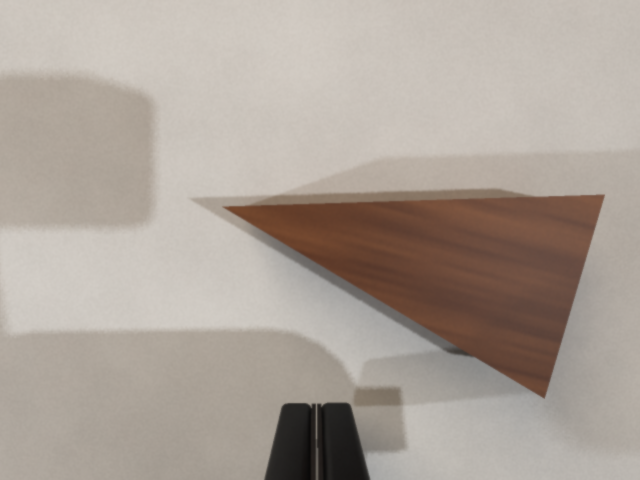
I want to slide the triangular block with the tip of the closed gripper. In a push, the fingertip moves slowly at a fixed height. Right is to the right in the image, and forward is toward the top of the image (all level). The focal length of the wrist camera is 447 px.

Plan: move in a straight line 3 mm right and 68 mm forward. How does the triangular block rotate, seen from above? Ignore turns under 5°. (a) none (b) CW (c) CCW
b
